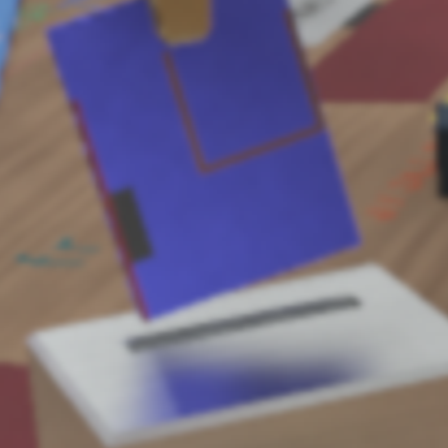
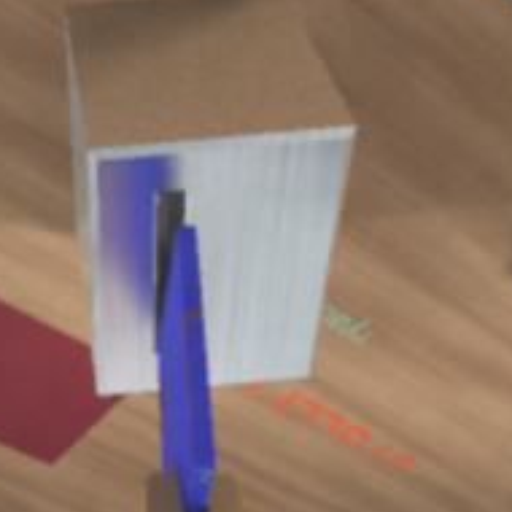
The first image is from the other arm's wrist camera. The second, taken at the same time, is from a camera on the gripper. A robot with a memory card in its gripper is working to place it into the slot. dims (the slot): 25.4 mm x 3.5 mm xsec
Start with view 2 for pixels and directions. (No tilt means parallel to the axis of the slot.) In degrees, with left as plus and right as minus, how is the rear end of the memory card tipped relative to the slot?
+7°
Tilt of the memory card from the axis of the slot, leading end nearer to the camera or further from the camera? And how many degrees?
Nearer, 9 degrees
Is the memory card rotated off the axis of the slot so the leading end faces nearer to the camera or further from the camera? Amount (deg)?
Nearer, 9 degrees
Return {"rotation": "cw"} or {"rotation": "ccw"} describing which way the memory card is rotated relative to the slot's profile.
{"rotation": "cw"}
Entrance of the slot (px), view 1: (245, 322)
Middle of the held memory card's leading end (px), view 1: (251, 282)
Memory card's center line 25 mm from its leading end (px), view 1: (180, 55)
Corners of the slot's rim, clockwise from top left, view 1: (123, 340), (353, 293), (366, 303), (133, 351)
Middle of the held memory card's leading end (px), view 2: (174, 292)
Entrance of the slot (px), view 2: (169, 277)
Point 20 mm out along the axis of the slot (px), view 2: (195, 387)
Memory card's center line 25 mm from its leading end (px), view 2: (185, 468)
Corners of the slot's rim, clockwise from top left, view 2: (157, 194), (186, 191), (180, 349), (154, 351)
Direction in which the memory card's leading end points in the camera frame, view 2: [0.03, -0.83, 0.55]
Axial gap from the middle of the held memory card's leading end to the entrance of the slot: 4.3 mm
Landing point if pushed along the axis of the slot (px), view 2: (169, 271)
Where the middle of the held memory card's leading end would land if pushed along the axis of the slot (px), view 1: (254, 320)
